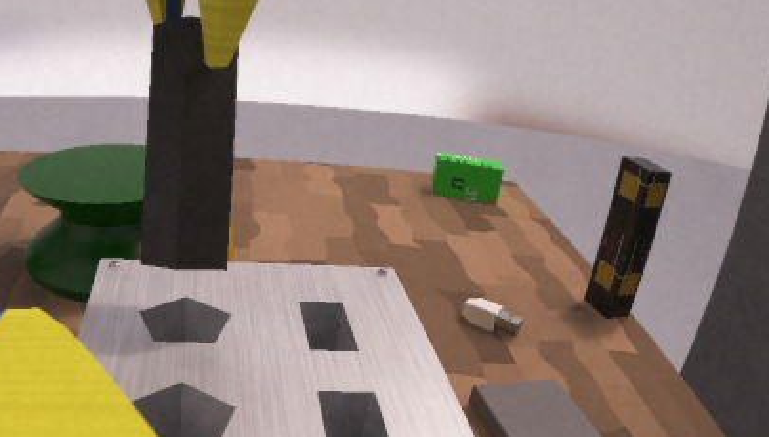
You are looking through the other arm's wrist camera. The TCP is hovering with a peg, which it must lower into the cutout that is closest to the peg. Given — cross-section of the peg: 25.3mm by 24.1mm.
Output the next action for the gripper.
Tilt the peg's rear end 21.9° to the near side, pivoting on its bottom. Turn it 24.1° clockwise, as seen from its rear end. Shift the peg 1.1 mm to the near side. Then guide it straight in.
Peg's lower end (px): (186, 266)
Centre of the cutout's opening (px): (184, 320)
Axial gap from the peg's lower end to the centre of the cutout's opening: 17.8 mm
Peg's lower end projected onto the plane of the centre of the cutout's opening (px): (185, 318)
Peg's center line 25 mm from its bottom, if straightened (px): (187, 185)
